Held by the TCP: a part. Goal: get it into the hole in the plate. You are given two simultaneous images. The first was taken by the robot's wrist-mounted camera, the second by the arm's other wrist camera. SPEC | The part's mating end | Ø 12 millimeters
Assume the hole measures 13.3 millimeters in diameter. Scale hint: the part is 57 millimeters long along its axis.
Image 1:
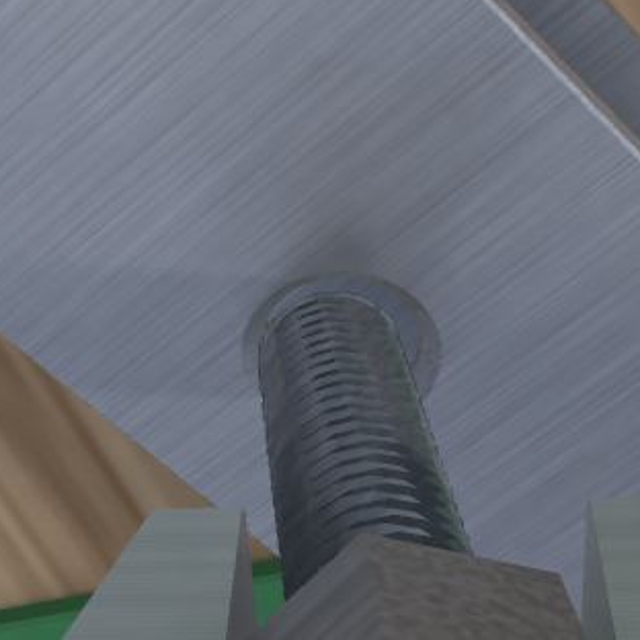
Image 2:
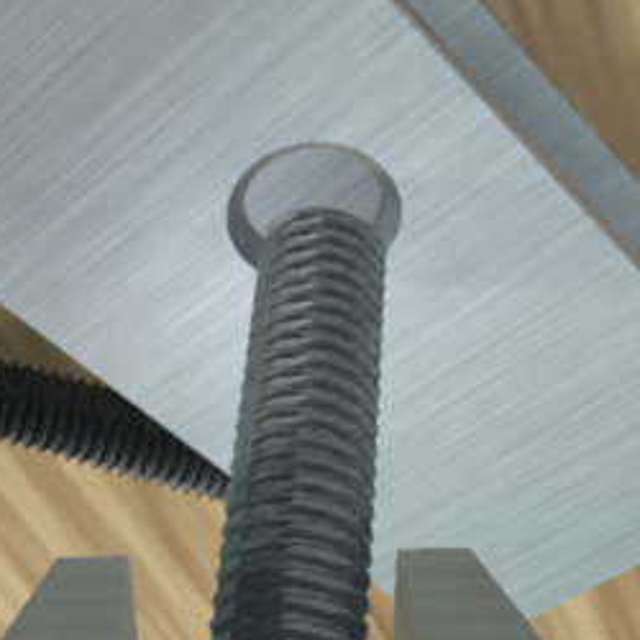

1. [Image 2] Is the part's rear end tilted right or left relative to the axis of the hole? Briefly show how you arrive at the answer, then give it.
Leading end at (323, 246)
30 mm back along its center line: (297, 536)
If it were straight, that would be at (349, 487)
The difference has a component of 58.0 px left
At about 13.18 px/mm, that's 58.0 / 13.18 = 4.4 mm
Its rear end leans asin(4.4 / 30) = 8° that way, so its leading end points right
Answer: Left
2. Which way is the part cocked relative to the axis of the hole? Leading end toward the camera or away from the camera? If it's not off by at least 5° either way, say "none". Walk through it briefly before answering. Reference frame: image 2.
Leading end at (323, 246)
30 mm back along its center line: (297, 536)
If it were straight, that would be at (349, 487)
The difference has a component of 54.3 px away from the camera
At about 8.91 px/mm, that's 54.3 / 8.91 = 6.1 mm
Its rear end leans asin(6.1 / 30) = 12° that way, so its leading end points toward the camera
Answer: Toward
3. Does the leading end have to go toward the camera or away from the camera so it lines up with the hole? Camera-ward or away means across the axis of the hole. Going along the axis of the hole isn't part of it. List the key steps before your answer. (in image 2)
Image 2: leading end at (323, 246), hole at (313, 217)
Image 1: leading end at (330, 356), hole at (341, 355)
Let g be the gap along the axis, d the offset away from image 2's camera, and s the offset to the right in image 2
s ≈ 0.6 mm
In image 2 it looks 2.9 mm out along the axis: 0.58 g + 0.82 d = 2.9
In image 1 it looks 0.1 mm out along the axis: 0.59 g - 0.8 d + 0.13 s = 0.1
Solving: g = 2.5 mm, d = 1.8 mm
Answer: Toward
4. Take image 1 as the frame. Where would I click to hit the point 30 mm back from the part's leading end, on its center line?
(373, 548)
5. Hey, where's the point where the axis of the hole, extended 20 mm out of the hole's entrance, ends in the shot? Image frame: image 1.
(335, 523)
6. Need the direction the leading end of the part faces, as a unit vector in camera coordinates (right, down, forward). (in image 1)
[-0.12, -0.24, 0.96]
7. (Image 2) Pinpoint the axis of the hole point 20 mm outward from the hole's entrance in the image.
(327, 358)
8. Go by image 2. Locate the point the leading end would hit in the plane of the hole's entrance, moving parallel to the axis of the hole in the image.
(322, 231)
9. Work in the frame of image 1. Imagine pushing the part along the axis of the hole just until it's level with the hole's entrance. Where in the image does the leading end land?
(330, 338)
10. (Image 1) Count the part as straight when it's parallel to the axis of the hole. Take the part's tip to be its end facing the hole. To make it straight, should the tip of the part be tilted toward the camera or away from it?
The tip should be tilted 13° toward the camera.
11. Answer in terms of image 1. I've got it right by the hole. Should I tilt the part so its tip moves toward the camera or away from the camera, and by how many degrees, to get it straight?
Tip toward the camera, 13°
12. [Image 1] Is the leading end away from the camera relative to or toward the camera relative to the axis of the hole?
Toward
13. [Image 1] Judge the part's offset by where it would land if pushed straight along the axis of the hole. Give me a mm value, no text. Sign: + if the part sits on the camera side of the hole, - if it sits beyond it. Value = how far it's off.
1.7
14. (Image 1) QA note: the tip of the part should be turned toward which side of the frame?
Right
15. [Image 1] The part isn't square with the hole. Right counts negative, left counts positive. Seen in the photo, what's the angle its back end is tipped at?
-6°
